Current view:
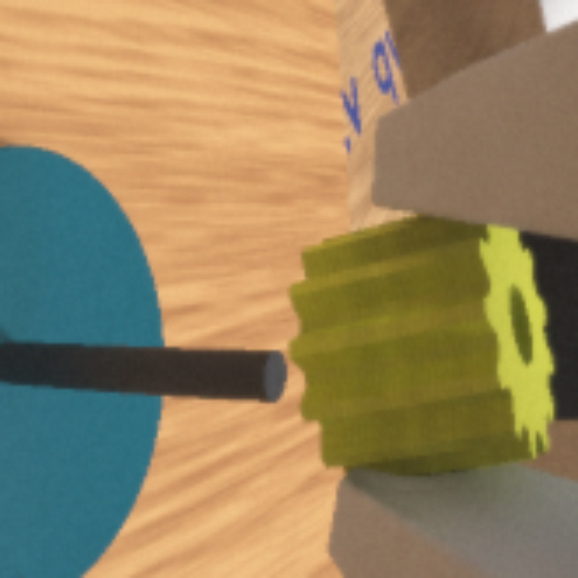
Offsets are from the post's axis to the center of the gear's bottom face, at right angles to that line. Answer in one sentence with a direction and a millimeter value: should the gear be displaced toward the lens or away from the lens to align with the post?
It should be displaced 11.6 mm away from the lens.
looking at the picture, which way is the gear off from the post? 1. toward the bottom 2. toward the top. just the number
2
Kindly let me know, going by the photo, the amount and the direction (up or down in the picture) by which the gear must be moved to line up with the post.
Down, 1.6 mm
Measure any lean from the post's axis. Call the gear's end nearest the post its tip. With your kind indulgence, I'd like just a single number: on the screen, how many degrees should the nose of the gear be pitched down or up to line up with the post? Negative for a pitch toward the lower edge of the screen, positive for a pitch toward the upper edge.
+11°
